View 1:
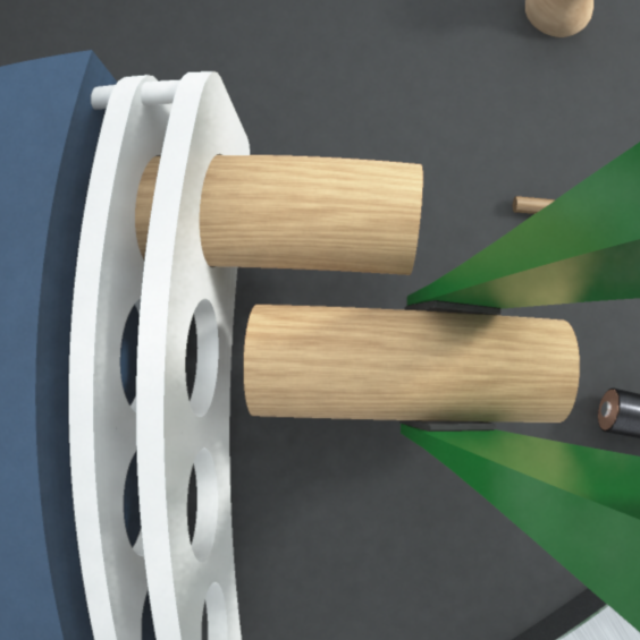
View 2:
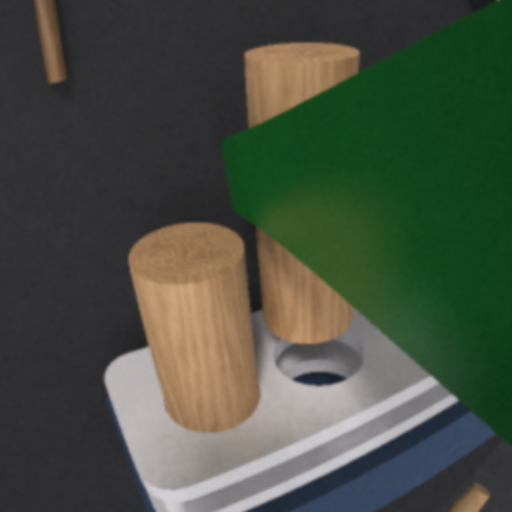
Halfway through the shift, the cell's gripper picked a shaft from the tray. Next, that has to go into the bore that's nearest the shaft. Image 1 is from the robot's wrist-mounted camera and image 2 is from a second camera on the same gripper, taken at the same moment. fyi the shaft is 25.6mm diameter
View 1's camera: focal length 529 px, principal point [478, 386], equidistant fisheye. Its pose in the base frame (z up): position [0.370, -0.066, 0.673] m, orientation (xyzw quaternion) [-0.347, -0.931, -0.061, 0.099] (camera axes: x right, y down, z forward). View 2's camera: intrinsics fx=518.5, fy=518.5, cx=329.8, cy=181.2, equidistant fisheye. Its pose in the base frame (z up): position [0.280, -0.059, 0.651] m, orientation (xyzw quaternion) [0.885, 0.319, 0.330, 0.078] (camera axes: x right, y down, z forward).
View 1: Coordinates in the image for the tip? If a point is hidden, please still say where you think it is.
[255, 360]
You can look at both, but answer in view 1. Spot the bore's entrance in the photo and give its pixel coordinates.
[203, 357]
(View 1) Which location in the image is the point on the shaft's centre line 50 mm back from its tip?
[467, 367]
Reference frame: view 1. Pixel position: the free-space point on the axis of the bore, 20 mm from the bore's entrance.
[289, 361]
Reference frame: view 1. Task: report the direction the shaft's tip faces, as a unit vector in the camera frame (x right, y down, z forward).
[-0.97, -0.03, -0.23]
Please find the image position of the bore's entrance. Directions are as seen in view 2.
[318, 353]
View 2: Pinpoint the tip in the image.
[308, 313]
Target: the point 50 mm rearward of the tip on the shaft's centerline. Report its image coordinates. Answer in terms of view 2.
[303, 148]
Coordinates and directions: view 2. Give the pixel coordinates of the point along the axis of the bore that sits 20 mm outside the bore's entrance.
[318, 299]
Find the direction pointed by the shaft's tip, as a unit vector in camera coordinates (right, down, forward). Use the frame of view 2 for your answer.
[0.00, 0.91, 0.42]
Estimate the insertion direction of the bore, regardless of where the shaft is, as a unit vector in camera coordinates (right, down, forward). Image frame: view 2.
[0.00, 0.91, 0.41]
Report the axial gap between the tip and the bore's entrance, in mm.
11 mm
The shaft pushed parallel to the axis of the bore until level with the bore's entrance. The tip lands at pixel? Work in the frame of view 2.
[309, 342]
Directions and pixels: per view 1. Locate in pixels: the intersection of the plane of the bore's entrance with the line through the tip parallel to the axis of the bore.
[210, 358]
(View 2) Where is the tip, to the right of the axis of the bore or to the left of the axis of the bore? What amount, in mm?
left, 3 mm
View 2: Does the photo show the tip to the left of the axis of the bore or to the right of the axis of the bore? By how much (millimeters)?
left, 3 mm
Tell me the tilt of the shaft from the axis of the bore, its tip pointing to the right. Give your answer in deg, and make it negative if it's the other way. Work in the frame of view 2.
0
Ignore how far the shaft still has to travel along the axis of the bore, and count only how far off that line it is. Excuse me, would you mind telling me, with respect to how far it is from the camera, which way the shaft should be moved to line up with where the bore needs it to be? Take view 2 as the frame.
Nearer the camera
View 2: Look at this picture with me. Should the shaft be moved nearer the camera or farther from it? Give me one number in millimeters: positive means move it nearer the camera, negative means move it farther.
+5 mm
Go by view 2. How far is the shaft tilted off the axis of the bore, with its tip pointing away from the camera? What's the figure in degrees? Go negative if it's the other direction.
0
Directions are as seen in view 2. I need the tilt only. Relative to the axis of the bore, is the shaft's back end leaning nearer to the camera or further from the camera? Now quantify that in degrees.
0°
